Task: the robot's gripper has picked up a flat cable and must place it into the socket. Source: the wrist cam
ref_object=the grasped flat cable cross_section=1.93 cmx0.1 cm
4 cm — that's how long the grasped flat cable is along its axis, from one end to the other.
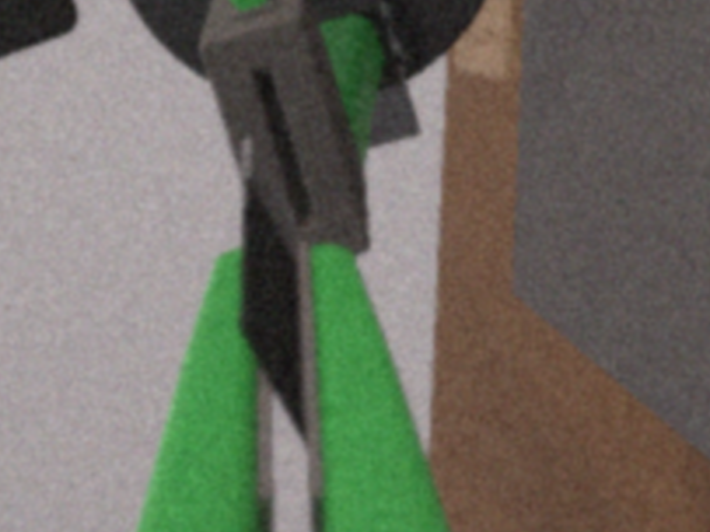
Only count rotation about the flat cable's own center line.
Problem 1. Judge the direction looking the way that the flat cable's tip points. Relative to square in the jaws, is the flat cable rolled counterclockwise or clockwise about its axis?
counterclockwise
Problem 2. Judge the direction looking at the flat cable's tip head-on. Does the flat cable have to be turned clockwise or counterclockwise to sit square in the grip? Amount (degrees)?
counterclockwise, 26°
